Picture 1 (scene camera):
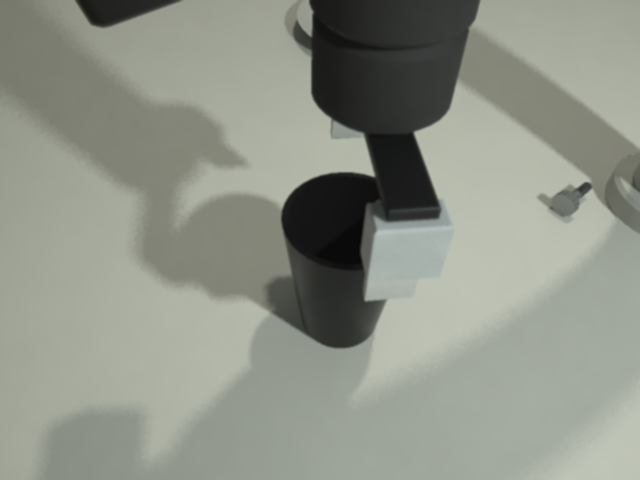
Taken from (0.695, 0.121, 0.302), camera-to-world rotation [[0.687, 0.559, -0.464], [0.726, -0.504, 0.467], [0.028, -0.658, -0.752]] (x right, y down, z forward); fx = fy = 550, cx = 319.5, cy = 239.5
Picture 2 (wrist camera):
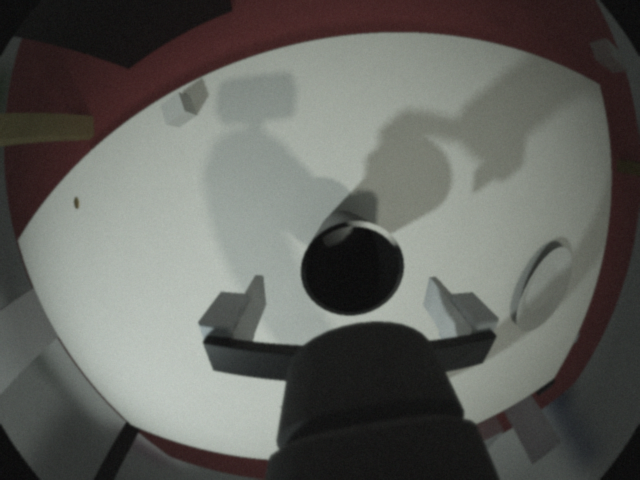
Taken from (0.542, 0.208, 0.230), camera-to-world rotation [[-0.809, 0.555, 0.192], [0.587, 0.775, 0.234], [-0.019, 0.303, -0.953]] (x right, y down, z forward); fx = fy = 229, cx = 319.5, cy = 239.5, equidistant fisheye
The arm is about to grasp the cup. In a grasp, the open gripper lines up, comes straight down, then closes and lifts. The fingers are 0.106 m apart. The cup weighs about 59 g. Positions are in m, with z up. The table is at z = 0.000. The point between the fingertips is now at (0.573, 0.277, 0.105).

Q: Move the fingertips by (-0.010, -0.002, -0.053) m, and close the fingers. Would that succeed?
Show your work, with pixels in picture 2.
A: Open fingertips: (287, 250) and (410, 252)
Their height above the table: 0.052 m
Way in: clear.
The fingers overlap it by 0.041 m from their tips.
Width at the pads: 0.070 m
Once gripped, the pads press on it head-on.
Weight: about 59 g
Center of mass: (347, 248), 0.001 m horizontally from the middle of where it's gripped
The pads can hold that.
Answer: Yes.

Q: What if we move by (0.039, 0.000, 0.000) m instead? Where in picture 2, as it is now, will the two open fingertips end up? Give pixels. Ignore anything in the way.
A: (227, 314) and (377, 320)

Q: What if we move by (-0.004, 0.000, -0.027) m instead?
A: (277, 268) and (416, 270)
